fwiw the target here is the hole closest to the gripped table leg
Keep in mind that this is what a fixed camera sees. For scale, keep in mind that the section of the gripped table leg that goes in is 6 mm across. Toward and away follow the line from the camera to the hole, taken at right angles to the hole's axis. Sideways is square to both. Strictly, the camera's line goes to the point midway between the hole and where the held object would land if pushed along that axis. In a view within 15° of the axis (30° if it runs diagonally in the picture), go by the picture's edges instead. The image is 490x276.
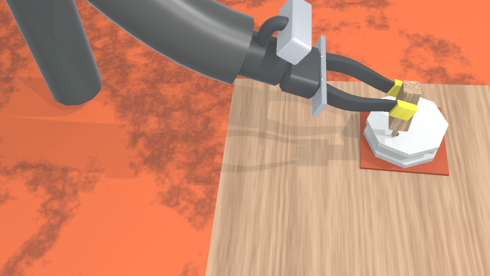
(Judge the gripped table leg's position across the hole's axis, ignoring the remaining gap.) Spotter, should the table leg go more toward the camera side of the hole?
No

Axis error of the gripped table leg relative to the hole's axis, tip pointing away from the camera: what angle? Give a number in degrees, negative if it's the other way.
-1.3

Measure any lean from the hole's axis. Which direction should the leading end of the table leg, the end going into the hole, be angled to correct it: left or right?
right

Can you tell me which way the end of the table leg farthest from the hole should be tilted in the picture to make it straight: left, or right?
Left
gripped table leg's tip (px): (393, 135)
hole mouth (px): (395, 133)
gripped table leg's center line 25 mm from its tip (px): (398, 122)
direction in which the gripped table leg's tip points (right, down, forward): [0.03, 0.58, 0.81]
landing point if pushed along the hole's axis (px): (393, 136)
